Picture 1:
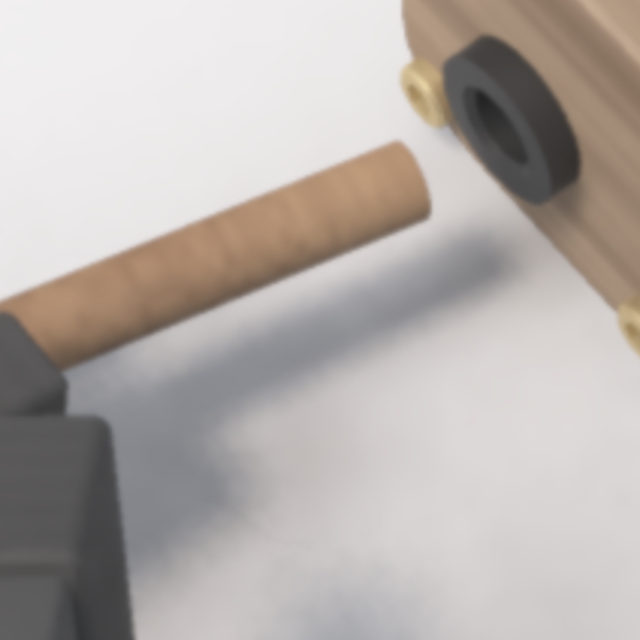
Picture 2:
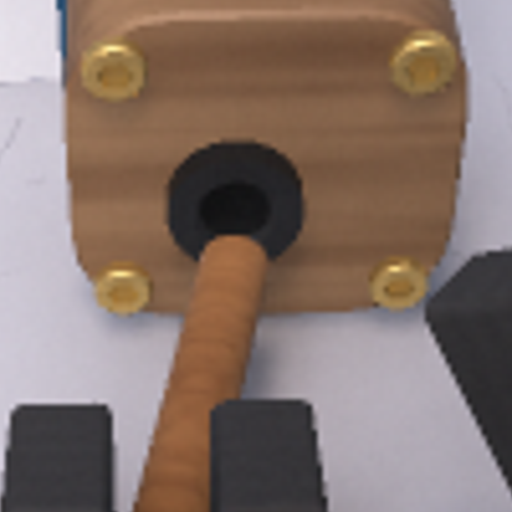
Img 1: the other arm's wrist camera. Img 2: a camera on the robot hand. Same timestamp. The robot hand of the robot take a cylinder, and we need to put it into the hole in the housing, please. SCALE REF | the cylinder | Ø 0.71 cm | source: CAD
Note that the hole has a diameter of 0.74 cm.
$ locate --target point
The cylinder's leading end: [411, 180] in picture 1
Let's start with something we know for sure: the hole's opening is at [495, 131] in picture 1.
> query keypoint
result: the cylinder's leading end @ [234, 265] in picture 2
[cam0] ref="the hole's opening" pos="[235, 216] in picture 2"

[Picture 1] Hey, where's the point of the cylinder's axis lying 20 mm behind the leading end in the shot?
[193, 269]
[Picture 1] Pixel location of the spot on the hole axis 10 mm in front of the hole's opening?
[402, 197]
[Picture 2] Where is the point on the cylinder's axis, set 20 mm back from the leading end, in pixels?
[205, 383]
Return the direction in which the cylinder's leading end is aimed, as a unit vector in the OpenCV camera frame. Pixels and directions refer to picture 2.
[0.17, -0.67, 0.72]
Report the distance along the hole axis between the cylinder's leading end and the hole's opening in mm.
8.7 mm
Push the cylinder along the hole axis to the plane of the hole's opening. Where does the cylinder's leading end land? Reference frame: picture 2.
[231, 211]
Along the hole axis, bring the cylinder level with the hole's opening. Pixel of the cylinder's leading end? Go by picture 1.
[492, 123]
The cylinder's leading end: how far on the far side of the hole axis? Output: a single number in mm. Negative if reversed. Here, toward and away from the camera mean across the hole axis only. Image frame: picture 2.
-0.8
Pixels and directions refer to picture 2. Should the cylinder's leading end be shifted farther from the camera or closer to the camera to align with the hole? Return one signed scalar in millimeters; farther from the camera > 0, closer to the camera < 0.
0.8
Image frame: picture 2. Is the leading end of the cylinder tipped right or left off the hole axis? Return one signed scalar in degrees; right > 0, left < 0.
9.8
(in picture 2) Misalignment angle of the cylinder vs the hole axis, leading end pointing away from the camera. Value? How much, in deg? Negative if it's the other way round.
7.0
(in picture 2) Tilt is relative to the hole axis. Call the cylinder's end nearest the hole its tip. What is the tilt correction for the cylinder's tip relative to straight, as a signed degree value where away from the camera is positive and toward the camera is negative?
-7.0°
